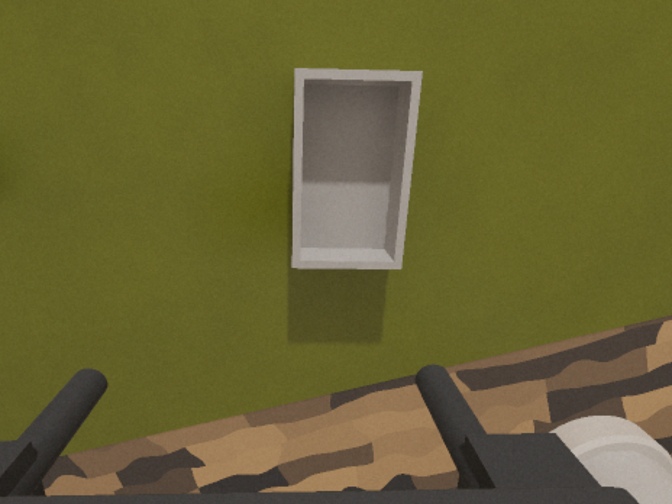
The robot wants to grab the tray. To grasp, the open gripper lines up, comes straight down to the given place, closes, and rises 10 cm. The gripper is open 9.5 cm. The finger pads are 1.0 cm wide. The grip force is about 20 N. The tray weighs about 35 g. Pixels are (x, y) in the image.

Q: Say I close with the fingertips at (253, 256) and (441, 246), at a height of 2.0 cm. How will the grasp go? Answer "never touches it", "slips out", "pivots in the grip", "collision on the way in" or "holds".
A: holds
